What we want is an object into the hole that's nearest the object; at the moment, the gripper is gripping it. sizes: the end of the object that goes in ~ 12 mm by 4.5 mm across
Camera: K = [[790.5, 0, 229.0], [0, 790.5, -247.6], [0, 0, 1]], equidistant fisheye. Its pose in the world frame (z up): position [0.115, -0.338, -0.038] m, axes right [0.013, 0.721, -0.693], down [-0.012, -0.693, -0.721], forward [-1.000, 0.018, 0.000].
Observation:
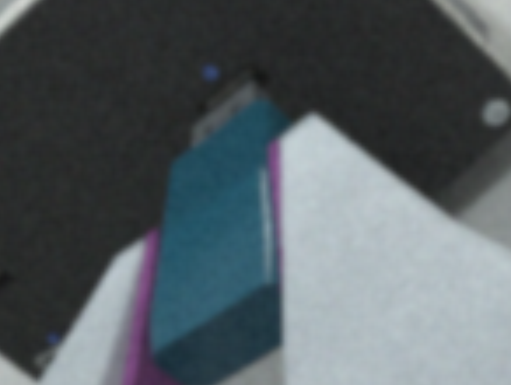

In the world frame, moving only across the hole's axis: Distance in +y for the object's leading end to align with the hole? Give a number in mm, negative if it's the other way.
0.6

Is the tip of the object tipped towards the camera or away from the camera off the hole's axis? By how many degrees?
0 degrees

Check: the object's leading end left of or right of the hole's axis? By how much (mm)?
left, 0.2 mm

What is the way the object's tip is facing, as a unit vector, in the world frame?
[-1.00, 0.02, 0.00]

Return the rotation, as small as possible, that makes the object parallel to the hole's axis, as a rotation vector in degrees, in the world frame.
[0, 0, 0]
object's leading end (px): [232, 112]
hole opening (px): [233, 94]
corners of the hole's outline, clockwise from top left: [194, 107], [251, 59], [272, 79], [216, 127]
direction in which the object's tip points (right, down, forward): [0.00, 0.00, 1.00]
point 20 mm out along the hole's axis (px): [234, 153]
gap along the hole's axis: 5.5 mm
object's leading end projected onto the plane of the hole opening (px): [232, 97]
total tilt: 0 degrees
